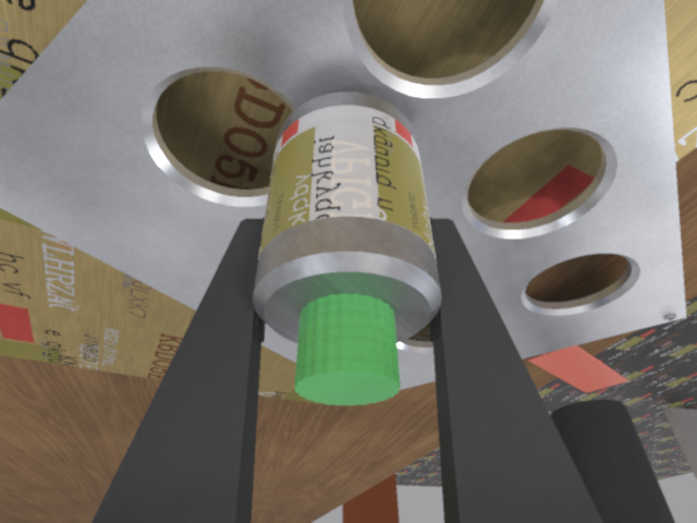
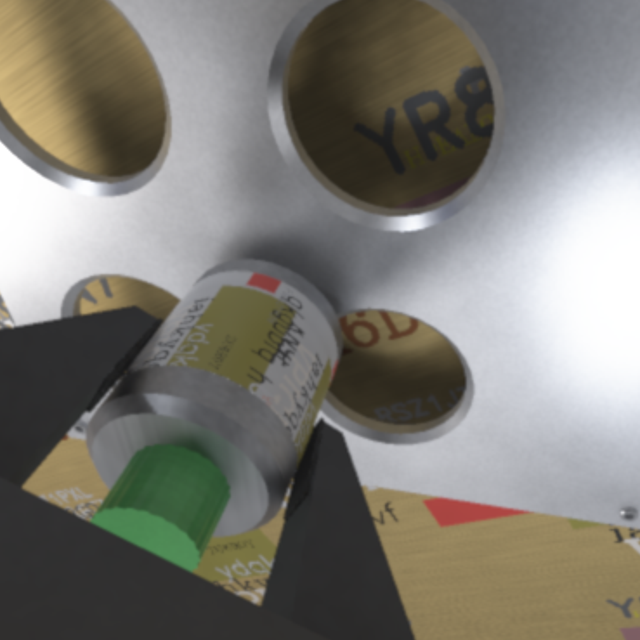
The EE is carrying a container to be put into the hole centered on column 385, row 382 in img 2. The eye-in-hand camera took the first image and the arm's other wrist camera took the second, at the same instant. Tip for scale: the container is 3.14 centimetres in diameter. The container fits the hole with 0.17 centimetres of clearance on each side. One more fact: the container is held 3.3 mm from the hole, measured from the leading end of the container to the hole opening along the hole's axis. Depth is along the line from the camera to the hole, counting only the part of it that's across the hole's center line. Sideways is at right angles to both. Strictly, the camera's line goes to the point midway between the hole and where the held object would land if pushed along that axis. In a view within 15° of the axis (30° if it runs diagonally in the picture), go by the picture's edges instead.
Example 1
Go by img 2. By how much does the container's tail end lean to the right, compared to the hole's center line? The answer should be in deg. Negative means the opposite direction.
+1.1
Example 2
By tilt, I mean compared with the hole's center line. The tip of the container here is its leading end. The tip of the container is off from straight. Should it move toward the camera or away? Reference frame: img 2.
toward
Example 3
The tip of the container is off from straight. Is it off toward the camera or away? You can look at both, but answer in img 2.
away
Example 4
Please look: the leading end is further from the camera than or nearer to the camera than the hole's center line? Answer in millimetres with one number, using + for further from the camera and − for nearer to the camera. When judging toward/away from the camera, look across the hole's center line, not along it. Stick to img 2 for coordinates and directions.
-4
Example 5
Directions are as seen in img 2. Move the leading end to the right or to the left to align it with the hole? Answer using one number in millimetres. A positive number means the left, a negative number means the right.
-27
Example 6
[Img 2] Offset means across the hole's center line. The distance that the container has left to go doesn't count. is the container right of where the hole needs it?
no
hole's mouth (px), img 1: x=230, y=147
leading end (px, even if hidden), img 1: x=346, y=150
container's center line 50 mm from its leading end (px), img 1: x=347, y=361
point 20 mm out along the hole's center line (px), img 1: x=214, y=208
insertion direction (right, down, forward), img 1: [-0.02, -0.78, 0.62]
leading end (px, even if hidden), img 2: x=268, y=324
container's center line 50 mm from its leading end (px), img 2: x=159, y=519
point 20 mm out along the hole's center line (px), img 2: x=363, y=449
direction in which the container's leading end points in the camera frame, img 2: [0.14, -0.65, 0.75]
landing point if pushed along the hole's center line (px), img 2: x=274, y=315
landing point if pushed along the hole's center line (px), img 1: x=346, y=141
